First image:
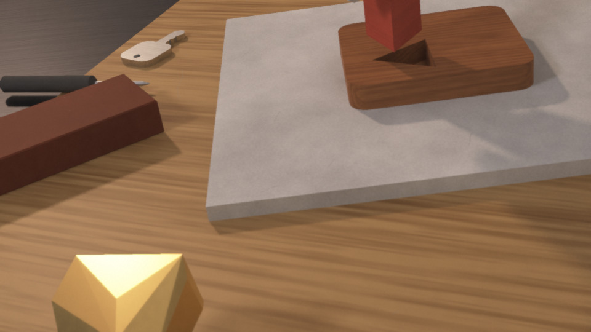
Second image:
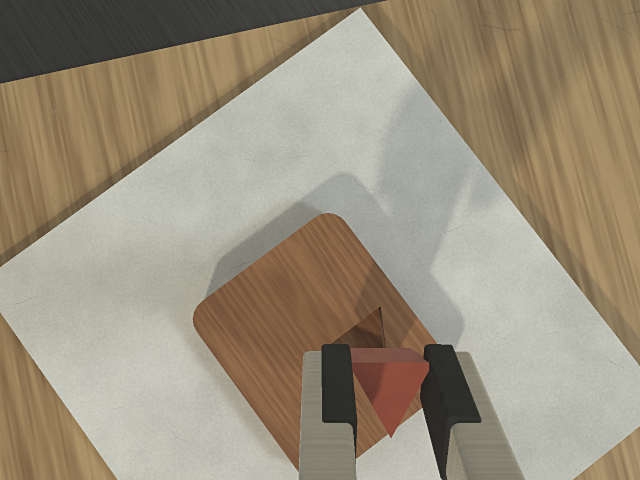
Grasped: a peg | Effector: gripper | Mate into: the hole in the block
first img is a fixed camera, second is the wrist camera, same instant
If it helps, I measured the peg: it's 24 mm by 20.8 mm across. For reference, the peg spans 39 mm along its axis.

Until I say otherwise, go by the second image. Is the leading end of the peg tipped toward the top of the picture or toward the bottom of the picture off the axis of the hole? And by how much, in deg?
0°

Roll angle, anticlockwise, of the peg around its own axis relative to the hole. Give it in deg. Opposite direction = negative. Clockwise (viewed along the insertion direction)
-37

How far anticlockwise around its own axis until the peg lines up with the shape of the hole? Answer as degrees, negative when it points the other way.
37

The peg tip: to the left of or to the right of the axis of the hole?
Right

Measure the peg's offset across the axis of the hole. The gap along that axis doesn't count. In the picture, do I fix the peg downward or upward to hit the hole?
Fix it upward in the picture.

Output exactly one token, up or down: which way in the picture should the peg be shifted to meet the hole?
up
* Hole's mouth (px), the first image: [411, 55]
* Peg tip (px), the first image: [394, 38]
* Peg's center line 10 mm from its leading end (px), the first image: [392, 17]
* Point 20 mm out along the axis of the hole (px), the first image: [408, 11]
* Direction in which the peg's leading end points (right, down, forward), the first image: [0.13, 0.85, 0.52]
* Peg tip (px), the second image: [376, 368]
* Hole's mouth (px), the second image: [362, 349]
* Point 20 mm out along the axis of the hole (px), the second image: [367, 356]
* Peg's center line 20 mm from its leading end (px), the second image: [382, 377]
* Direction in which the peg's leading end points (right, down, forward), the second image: [-0.01, 0.08, 1.00]
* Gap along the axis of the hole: 9 mm
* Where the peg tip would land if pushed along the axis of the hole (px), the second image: [373, 365]
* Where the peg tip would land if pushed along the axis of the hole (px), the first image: [395, 57]
